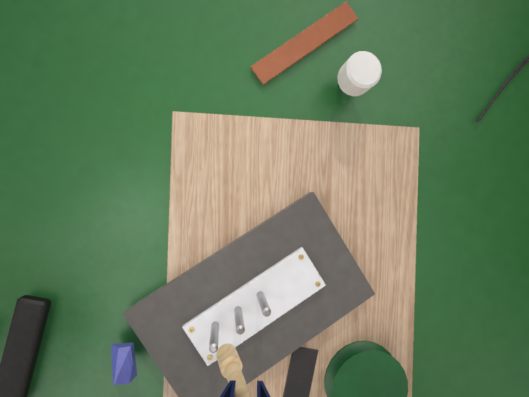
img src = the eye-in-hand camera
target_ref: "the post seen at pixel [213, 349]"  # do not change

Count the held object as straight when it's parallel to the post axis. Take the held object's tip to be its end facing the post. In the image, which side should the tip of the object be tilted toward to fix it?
Right
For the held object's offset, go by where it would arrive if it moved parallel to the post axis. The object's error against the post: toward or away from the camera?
Away
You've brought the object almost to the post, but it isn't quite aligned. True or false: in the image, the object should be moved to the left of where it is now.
True
